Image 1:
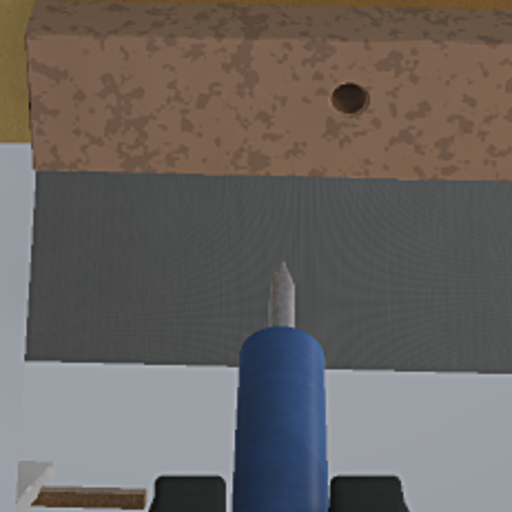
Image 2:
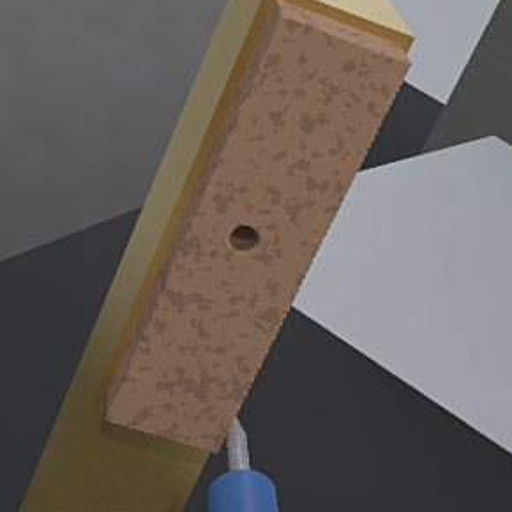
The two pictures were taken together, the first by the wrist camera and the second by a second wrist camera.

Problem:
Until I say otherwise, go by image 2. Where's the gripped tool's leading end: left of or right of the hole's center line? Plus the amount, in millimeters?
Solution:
left, 4.5 mm
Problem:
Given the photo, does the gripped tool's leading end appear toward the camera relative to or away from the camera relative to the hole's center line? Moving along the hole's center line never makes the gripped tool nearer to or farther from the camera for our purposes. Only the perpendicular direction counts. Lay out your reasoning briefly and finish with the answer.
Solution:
Image 2: tip at (234, 416), hole at (243, 239)
Image 1: tip at (282, 262), hole at (348, 100)
Let g be the gap along the axis, d the offset away from image 2's camera, and s the offset to the right in image 2
s ≈ -4.5 mm
In image 2 it looks 28.3 mm out along the axis: 0.49 g + 0.87 d + 0.02 s = 28.3
In image 1 it looks -11.6 mm across the axis (right is positive): -0.96 d + 0.28 s = -11.6
Solving: g = 38.8 mm, d = 10.8 mm
Answer: away
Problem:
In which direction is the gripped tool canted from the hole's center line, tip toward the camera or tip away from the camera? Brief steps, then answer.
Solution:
If it were straight, the gripped tool would be seen about 39° from end-on
It's seen about 42° from end-on
Its rear end leans 42 - 39 = 3° away from the camera, so its tip points toward the camera
Answer: toward
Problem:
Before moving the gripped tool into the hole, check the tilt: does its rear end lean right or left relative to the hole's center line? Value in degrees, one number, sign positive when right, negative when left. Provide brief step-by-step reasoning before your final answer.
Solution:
Tip at (234, 416)
10 mm back along its center line: (238, 461)
If it were straight, that would be at (237, 459)
The difference has a component of 0.9 px right
At about 6.5 px/mm, that's 0.9 / 6.5 = 0.1 mm
Its rear end leans asin(0.1 / 10) = 1° that way, so its tip points left
Answer: 1
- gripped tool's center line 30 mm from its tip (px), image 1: (280, 450)
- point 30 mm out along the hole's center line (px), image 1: (366, 218)
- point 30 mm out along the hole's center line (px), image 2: (253, 328)
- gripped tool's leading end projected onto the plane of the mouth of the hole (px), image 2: (225, 289)
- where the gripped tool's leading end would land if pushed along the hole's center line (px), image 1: (275, 103)
